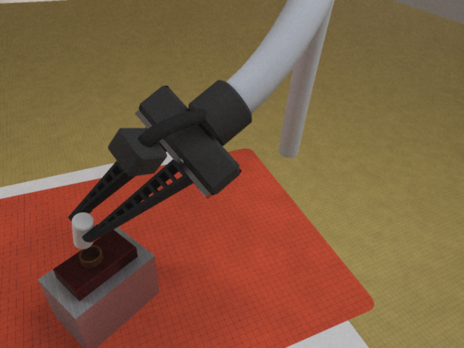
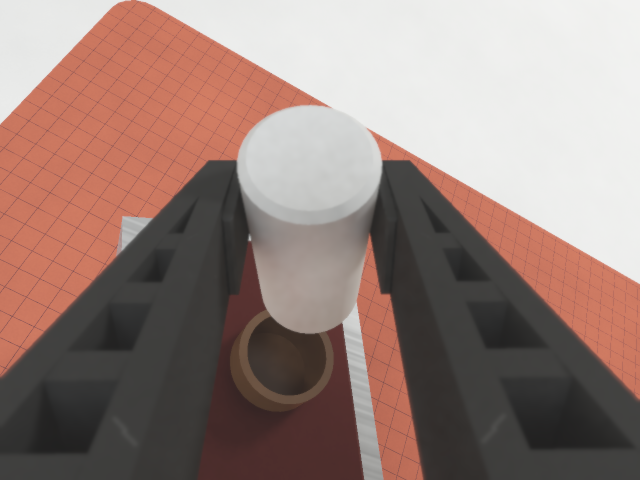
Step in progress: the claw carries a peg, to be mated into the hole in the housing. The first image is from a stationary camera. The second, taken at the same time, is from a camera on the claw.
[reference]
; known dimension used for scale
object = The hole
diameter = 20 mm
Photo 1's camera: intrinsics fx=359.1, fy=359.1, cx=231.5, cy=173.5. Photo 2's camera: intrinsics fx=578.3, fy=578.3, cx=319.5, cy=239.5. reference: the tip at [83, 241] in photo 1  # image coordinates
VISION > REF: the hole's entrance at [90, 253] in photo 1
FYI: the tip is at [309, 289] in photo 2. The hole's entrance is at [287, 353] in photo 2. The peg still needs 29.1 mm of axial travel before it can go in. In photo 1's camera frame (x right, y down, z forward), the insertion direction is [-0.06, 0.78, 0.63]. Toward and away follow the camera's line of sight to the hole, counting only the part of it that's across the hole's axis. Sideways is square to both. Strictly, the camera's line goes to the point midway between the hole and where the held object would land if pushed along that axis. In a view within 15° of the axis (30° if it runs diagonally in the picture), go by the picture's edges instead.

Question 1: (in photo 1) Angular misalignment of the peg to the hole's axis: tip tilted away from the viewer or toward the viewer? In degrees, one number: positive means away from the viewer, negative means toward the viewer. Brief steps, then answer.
If it were straight, the peg would be seen about 44° from end-on
It's seen about 25° from end-on
Its tail end leans 44 - 25 = 19° toward the viewer, so its tip points away from the viewer
Answer: 19
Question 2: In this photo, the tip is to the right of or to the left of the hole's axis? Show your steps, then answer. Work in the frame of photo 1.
Tip at [83, 241], hole at [90, 253]
Gap along the axis ≈ 29.1 mm
Pushed straight in, it lands at [88, 258]
Its miss has a component of 2.9 px to the left
Scale that way ≈ 1.01 px/mm
Offset = 2.9 / 1.01 = 2.9 mm
Answer: left
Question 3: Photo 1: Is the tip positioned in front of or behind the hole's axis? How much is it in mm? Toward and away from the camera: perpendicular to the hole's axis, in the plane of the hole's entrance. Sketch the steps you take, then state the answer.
Photo 1: tip at [83, 241], hole at [90, 253]
Photo 2: tip at [309, 289], hole at [287, 353]
Let g be the gap along the axis, d the offset away from photo 1's camera, and s the offset to the right in photo 1
s ≈ -2.9 mm
In photo 1 it looks 14.7 mm out along the axis: 0.66 g + 0.75 d = 14.7
In photo 2 it looks -6.7 mm across the axis (down is positive): 0.86 d + 0.5 s = -6.7
Solving: g = 29.2 mm, d = -6.1 mm
Answer: 6.1 mm in front
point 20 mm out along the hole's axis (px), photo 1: [86, 241]
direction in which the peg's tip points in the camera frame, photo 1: [-0.30, 0.56, 0.77]
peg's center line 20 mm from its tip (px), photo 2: [309, 243]
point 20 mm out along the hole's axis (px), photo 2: [317, 327]
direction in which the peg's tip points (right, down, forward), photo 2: [-0.01, 0.46, 0.89]
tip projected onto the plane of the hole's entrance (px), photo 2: [268, 333]
